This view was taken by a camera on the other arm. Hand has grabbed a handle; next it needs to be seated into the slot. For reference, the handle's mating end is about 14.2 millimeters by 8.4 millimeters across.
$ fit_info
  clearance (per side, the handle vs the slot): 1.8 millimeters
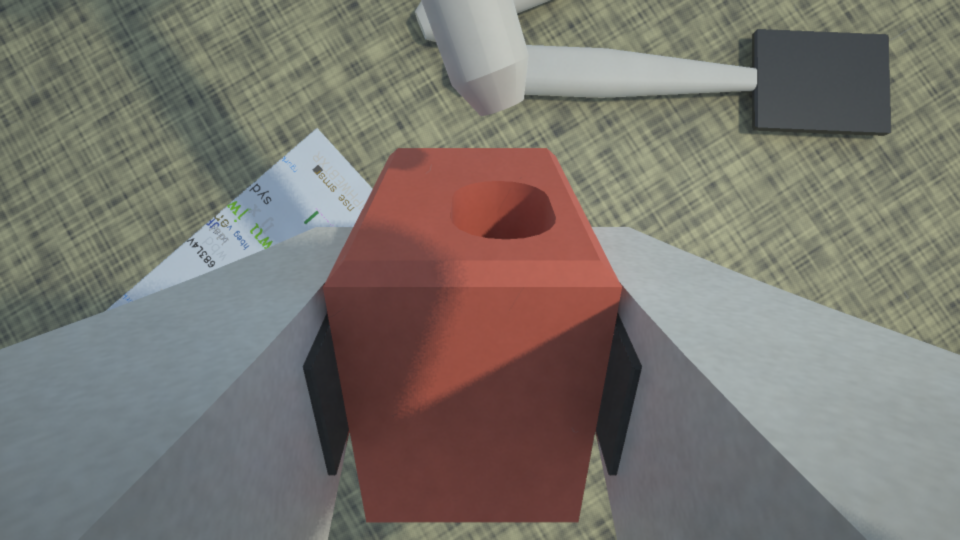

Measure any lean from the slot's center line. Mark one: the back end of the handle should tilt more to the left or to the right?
right
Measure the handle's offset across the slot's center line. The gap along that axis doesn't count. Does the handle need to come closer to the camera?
Yes.
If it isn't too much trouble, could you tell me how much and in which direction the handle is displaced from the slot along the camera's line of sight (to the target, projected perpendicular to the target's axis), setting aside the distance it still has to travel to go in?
2.5 mm away from the camera
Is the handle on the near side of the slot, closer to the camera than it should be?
No
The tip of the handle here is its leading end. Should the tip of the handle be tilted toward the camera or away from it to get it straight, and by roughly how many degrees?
Away from the camera, 3°
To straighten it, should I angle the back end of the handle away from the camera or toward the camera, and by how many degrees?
Toward the camera, 3 degrees
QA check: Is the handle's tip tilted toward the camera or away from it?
The tip is tilted 3° toward the camera.
